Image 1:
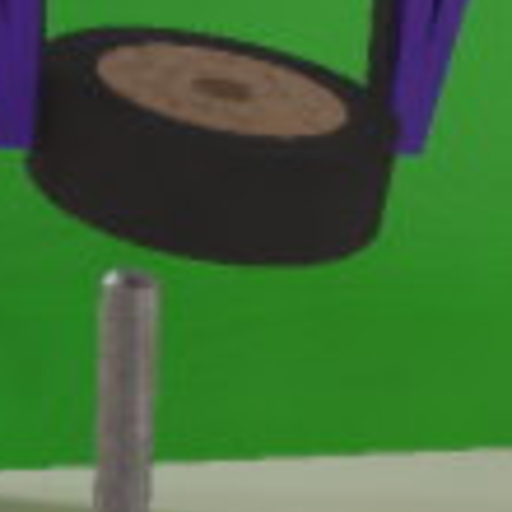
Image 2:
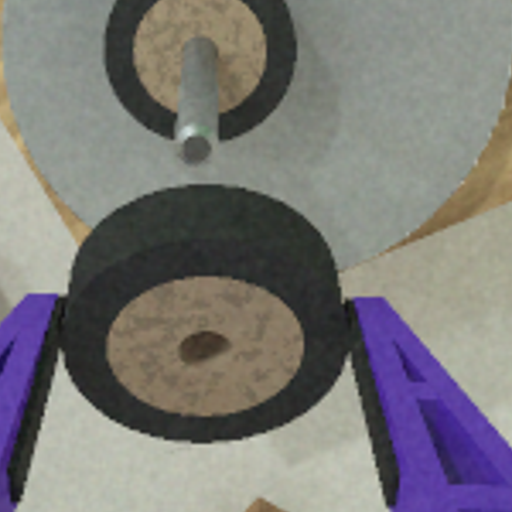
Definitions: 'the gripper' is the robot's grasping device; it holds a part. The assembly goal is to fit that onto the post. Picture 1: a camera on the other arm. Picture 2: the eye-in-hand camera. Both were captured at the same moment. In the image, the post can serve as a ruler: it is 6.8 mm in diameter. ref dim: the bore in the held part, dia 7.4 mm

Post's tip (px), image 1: [131, 272]
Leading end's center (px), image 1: [205, 196]
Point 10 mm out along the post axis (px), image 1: [135, 188]
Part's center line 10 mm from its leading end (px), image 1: [220, 110]
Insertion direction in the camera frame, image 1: [-0.11, 0.95, 0.29]
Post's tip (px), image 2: [196, 148]
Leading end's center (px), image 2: [203, 289]
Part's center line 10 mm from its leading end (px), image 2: [205, 337]
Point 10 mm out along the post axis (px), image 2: [195, 173]
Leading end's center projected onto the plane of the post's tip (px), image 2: [204, 250]
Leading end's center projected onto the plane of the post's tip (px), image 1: [199, 305]
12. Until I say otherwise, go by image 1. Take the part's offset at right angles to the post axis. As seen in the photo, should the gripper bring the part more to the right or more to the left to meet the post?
It should bring it more to the left.
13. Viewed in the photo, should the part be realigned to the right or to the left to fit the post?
Left
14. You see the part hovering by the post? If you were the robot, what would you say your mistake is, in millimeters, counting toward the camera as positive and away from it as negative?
+15.5 mm
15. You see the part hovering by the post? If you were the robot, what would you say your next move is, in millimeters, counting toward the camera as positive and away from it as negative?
-15.5 mm
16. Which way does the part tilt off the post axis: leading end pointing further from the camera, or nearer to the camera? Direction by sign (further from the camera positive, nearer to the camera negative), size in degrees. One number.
11
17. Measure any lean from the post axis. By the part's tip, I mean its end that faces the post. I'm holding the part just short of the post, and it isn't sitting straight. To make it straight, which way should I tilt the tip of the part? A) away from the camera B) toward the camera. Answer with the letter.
B
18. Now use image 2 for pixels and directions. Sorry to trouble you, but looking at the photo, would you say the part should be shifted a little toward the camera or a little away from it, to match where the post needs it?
toward
